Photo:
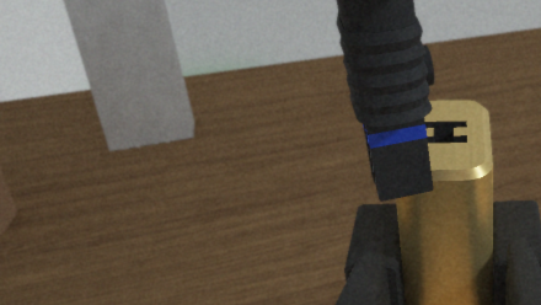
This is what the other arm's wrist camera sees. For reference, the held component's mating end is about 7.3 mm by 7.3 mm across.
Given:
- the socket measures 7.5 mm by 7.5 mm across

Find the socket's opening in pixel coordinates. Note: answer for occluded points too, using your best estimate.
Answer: (443, 131)
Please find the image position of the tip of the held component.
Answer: (402, 184)
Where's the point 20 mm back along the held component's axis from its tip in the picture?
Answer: (380, 44)
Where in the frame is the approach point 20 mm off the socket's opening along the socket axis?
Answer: (437, 9)
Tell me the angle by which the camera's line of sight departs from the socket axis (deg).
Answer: 62 deg
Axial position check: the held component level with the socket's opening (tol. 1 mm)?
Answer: yes
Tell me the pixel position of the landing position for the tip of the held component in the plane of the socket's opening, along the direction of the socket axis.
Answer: (402, 187)
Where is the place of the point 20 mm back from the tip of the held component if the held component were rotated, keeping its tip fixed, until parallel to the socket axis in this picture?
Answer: (390, 46)
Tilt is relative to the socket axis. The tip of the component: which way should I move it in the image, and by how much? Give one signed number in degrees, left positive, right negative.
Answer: 3°
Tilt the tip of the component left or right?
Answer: Left
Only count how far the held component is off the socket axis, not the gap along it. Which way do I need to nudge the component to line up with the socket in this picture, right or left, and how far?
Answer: Right, 6.6 mm
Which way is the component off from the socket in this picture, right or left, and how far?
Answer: Left, 6.6 mm
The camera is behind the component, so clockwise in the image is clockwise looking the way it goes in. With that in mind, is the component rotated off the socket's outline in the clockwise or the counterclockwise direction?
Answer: It's rotated off in the counterclockwise direction.
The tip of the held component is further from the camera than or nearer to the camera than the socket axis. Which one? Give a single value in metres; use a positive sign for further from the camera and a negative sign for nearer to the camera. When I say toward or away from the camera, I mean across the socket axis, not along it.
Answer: -0.0159
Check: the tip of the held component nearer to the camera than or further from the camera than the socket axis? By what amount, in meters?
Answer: nearer, 0.0159 m
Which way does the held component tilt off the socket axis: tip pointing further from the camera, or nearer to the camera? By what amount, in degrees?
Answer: nearer, 3 deg
